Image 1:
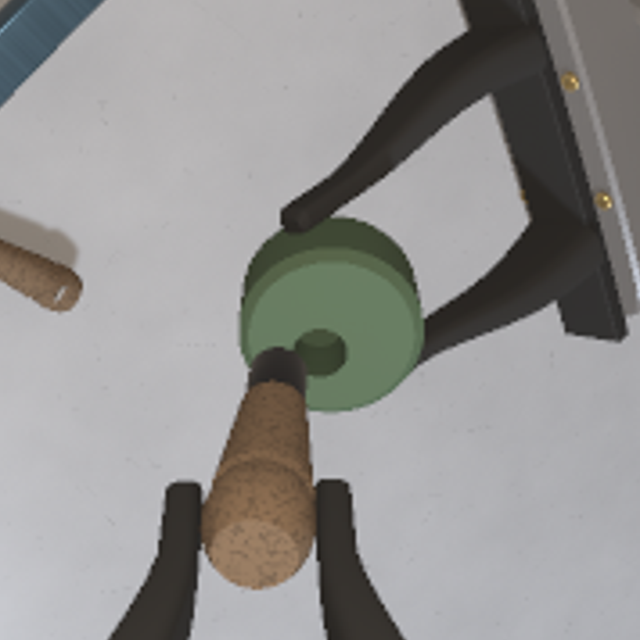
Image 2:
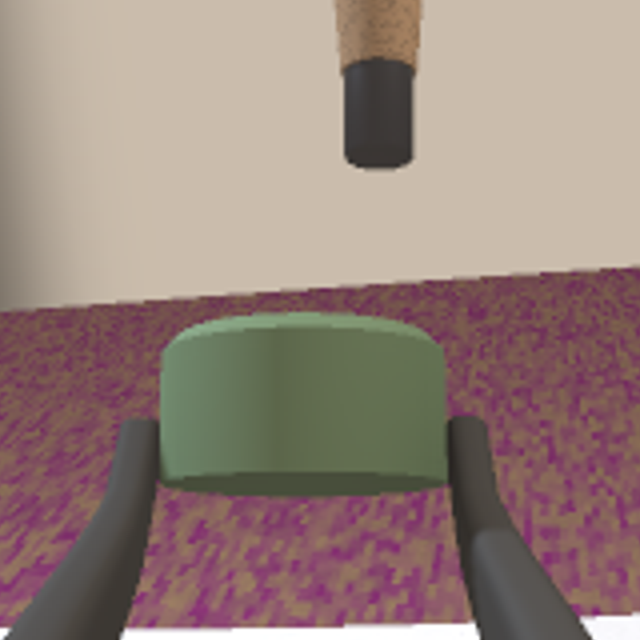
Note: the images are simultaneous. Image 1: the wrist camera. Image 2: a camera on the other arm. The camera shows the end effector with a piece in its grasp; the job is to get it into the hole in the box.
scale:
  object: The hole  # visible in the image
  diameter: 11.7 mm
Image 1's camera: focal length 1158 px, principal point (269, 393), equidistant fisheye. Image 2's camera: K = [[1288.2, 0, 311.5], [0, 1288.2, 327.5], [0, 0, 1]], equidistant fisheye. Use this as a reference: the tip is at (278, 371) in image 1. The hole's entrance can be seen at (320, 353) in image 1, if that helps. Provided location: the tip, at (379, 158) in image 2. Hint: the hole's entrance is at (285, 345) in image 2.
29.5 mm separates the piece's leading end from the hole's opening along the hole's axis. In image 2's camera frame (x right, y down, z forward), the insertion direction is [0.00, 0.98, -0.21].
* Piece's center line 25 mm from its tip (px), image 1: (269, 444)
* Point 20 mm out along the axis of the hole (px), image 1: (321, 401)
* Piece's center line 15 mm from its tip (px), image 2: (378, 69)
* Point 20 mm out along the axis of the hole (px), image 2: (285, 211)
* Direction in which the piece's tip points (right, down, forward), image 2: [-0.01, 0.97, -0.25]
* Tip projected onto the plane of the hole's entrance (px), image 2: (382, 349)
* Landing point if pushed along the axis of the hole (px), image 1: (281, 302)

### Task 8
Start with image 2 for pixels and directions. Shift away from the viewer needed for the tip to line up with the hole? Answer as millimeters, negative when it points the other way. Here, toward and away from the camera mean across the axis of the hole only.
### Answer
-3.4

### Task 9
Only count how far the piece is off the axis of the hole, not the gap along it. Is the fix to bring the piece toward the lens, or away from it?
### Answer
Toward the lens, 3.4 mm.

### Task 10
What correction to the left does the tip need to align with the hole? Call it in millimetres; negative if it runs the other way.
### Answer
14.0

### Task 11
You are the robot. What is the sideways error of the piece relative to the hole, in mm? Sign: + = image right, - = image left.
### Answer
+14.0 mm

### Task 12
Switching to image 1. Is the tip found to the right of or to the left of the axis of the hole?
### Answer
Left
